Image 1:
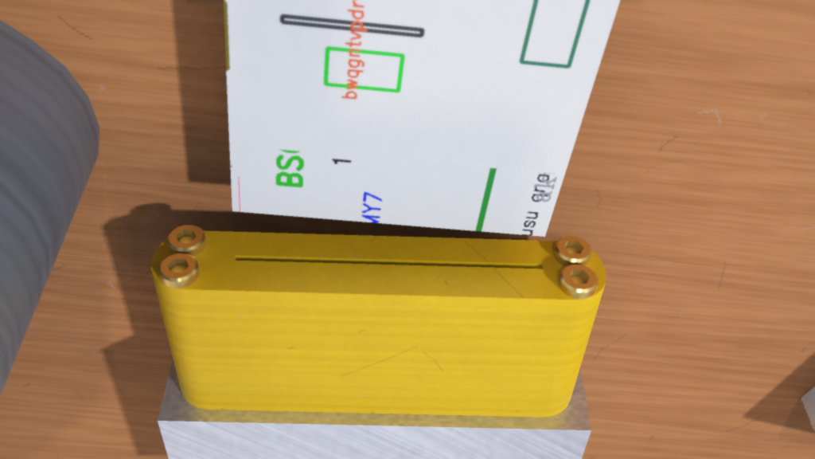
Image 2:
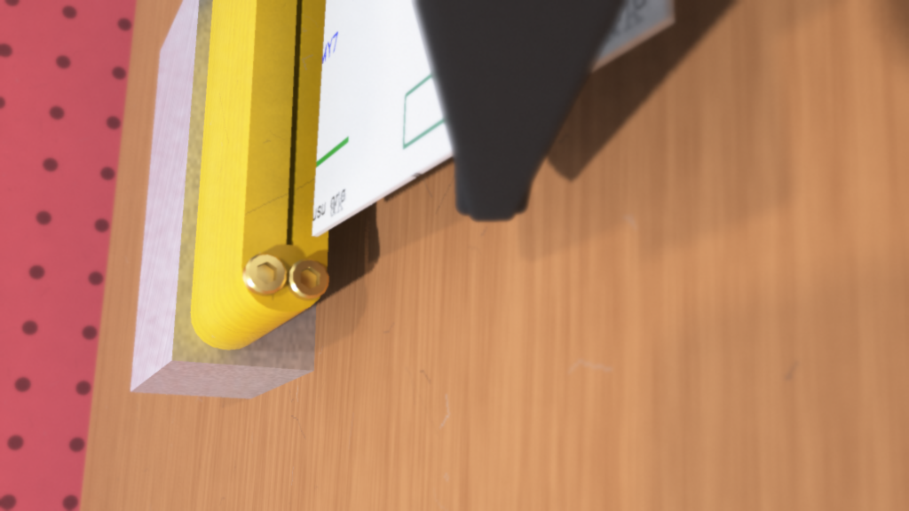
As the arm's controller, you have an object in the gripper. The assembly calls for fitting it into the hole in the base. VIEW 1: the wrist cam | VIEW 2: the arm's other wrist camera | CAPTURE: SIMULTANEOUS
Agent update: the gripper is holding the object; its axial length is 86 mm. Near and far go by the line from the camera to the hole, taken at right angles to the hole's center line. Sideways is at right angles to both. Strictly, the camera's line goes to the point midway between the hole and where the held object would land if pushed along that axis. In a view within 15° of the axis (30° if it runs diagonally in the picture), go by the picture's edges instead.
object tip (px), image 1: (390,223)
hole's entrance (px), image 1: (389,262)
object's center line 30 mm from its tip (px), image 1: (410,77)
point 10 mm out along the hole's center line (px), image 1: (391,221)
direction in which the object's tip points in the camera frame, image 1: [-0.11, 0.71, 0.70]
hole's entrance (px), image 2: (296,92)
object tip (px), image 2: (323,77)
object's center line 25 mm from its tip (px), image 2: (383,16)
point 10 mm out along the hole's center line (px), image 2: (316,67)
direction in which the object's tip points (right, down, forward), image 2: [-0.46, 0.18, 0.87]
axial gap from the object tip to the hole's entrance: 7 mm
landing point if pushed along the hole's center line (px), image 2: (309,94)
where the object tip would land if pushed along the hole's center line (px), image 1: (389,252)
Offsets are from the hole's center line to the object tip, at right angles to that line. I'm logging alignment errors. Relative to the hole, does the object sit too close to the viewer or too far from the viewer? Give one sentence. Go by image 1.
It sits too far from the viewer.
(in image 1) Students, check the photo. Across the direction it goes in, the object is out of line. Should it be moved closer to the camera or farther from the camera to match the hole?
Closer
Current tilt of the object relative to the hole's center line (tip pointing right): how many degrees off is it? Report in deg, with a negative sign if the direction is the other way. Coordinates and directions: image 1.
-4
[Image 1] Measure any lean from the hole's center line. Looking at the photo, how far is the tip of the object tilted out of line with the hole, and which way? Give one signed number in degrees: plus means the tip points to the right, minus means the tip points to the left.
-4°
